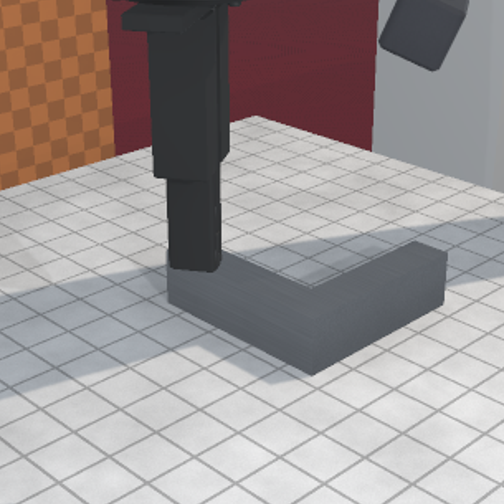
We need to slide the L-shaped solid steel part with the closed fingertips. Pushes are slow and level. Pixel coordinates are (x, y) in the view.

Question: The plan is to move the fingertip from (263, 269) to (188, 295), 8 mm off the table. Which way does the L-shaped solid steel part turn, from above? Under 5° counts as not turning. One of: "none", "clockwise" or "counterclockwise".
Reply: counterclockwise
